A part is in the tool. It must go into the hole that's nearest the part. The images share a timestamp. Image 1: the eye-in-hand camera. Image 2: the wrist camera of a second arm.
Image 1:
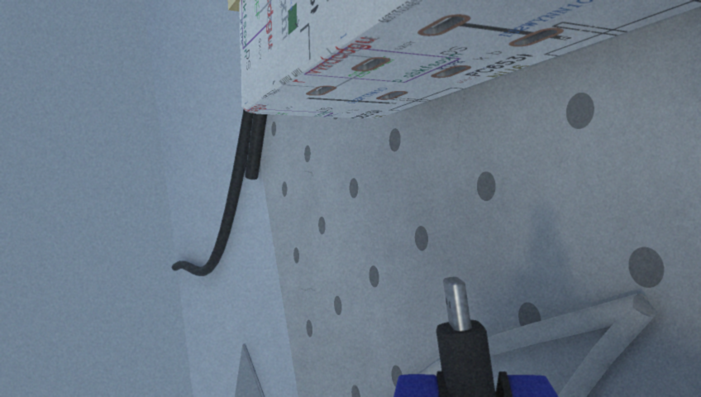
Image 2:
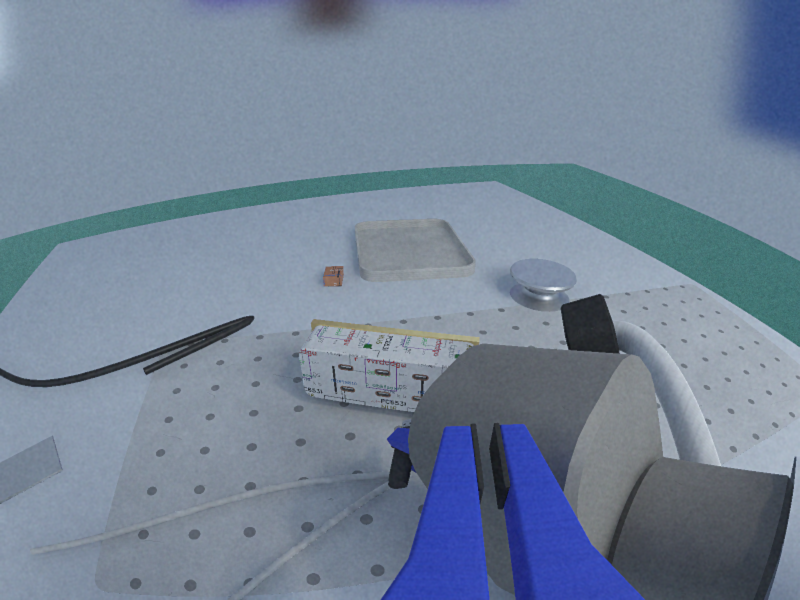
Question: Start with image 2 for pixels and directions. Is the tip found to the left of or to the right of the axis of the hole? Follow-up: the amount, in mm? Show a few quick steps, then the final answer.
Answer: Tip at (409, 420), hole at (420, 377)
Gap along the axis ≈ 38.5 mm
Pushed straight in, it lands at (420, 377)
Its miss has a component of 0.0 px left
Scale that way ≈ 1.62 px/mm
Offset = 0.0 / 1.62 = 0.0 mm
Answer: 0.0 mm
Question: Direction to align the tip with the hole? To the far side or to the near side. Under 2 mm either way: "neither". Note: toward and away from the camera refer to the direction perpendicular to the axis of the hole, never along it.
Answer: neither
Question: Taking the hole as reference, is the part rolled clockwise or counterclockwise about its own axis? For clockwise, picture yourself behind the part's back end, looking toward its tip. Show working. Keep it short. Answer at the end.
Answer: Across its tip, its midline runs from (402, 421) to (416, 419)
Matched to the hole, that would run from (402, 419) to (416, 421)
So it's rolled about 27° counterclockwise
Answer: counterclockwise
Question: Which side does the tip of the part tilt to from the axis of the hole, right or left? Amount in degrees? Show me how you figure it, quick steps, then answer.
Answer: Tip at (409, 420)
30 mm back along its center line: (401, 464)
If it were straight, that would be at (398, 461)
The difference has a component of 3.3 px right
At about 1.99 px/mm, that's 3.3 / 1.99 = 1.7 mm
Its back end leans asin(1.7 / 30) = 3° that way, so its tip points left
Answer: left, 3°
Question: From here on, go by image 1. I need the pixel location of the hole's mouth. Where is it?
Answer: (443, 25)
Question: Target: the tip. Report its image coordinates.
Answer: (453, 279)
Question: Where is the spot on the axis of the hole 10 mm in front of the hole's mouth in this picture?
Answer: (445, 90)
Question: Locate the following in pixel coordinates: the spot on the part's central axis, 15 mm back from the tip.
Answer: (467, 380)
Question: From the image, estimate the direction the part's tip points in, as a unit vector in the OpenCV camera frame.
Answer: [-0.13, -0.99, 0.04]
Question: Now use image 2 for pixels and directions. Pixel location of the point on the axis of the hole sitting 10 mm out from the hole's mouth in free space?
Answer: (417, 387)
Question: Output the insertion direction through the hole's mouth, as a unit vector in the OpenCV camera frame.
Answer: [0.19, -0.48, 0.86]
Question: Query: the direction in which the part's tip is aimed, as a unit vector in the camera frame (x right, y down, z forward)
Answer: [0.15, -0.56, 0.81]
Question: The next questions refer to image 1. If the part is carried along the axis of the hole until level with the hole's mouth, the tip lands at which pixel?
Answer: (443, 25)
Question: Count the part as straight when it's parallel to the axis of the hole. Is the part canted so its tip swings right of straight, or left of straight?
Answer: Left
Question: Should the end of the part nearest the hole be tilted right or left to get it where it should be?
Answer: right
